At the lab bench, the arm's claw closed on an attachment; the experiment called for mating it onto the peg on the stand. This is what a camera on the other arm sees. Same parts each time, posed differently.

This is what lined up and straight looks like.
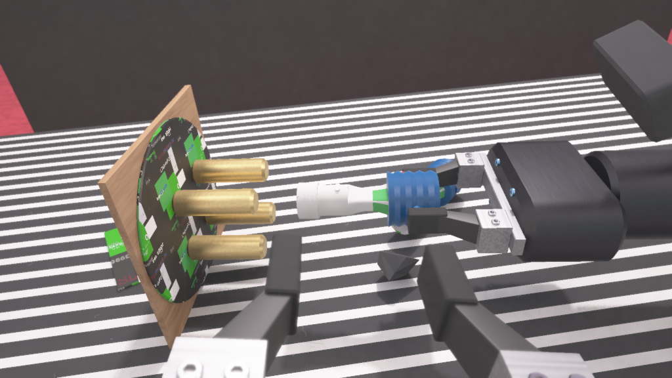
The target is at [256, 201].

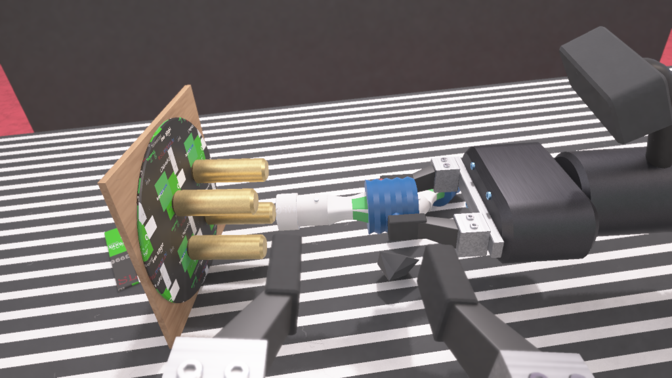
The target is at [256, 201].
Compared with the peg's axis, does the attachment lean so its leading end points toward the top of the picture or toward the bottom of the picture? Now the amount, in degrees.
3° down
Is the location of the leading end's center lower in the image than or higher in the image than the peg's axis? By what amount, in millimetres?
7.4 mm lower
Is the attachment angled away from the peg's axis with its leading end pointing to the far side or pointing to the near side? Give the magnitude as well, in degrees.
3° to the near side
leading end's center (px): [278, 212]
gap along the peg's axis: 15.5 mm

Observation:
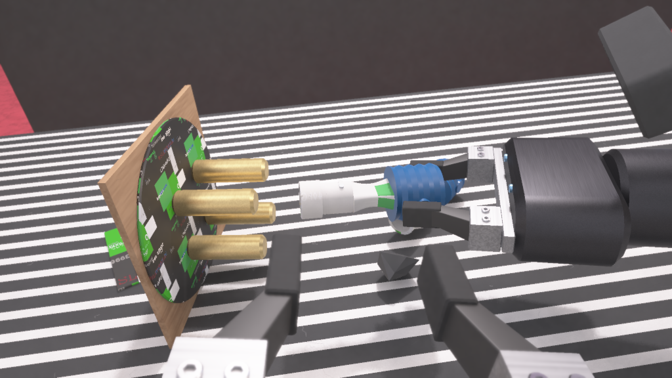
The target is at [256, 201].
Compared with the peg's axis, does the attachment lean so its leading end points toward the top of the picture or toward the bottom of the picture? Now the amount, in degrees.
3° down
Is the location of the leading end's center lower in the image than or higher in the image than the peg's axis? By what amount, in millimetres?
0.3 mm higher
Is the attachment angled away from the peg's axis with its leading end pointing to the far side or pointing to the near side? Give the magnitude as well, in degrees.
11° to the near side
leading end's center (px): [300, 200]
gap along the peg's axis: 31.4 mm

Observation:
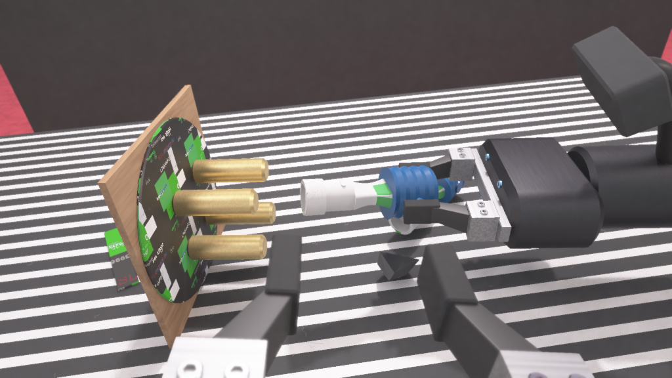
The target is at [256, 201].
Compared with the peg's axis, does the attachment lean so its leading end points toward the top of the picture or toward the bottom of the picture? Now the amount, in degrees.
2° down
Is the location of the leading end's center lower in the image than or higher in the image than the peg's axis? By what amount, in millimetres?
2.0 mm higher
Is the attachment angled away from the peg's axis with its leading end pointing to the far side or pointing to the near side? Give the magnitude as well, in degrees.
18° to the near side
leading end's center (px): [303, 197]
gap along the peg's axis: 31.6 mm

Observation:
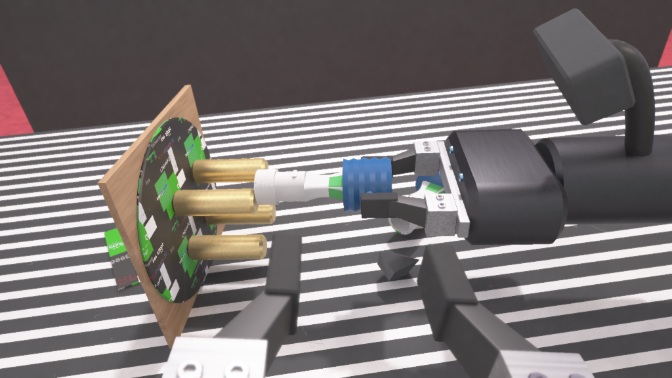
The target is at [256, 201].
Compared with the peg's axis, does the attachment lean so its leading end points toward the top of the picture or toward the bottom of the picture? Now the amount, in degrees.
0°
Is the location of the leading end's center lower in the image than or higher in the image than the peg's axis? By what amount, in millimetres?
9.5 mm higher
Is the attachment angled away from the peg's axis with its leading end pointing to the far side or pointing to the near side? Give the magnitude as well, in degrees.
0°
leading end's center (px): [258, 187]
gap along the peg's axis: 0.5 mm

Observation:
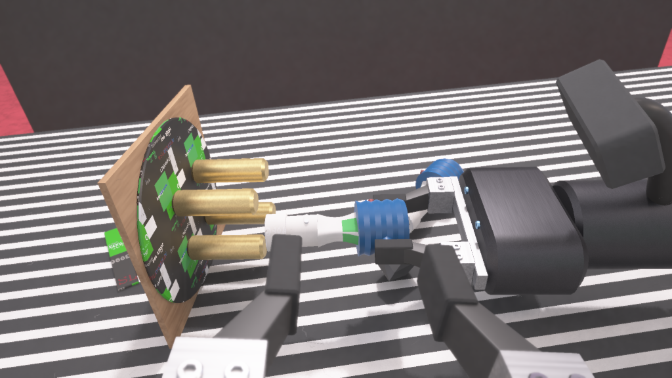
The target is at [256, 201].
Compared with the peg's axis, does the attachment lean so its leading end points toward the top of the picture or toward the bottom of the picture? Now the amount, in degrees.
2° down
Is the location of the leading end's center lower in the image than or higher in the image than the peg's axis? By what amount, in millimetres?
20.4 mm lower
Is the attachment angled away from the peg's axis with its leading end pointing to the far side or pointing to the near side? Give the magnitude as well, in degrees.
6° to the near side
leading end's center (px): [267, 232]
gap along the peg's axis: 8.9 mm

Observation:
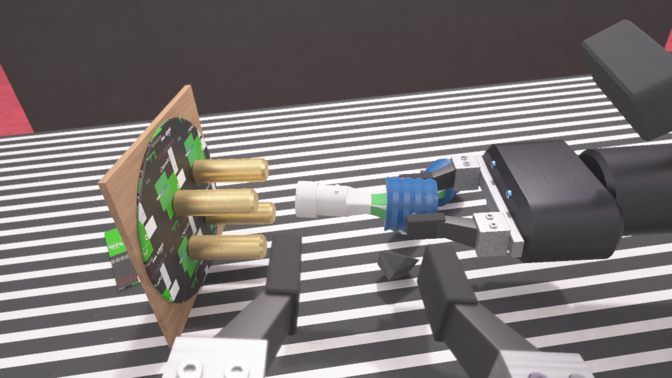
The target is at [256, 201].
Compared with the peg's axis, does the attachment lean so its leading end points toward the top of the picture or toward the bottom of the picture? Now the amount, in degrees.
4° up
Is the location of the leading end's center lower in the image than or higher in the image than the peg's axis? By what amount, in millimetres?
1.3 mm higher
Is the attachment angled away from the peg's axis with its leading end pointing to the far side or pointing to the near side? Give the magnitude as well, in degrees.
0°
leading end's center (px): [297, 198]
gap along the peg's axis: 27.8 mm

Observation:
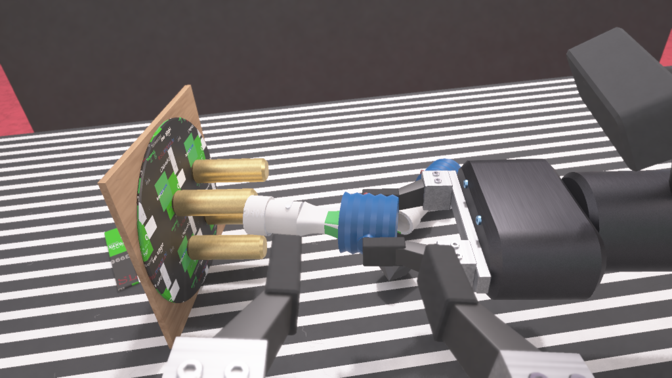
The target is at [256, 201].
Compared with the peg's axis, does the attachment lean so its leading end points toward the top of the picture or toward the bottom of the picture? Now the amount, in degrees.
5° up
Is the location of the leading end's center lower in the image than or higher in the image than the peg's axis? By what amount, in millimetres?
8.2 mm lower
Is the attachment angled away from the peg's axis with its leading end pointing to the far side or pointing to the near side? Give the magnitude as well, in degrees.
6° to the far side
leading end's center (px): [250, 214]
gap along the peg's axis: 2.2 mm
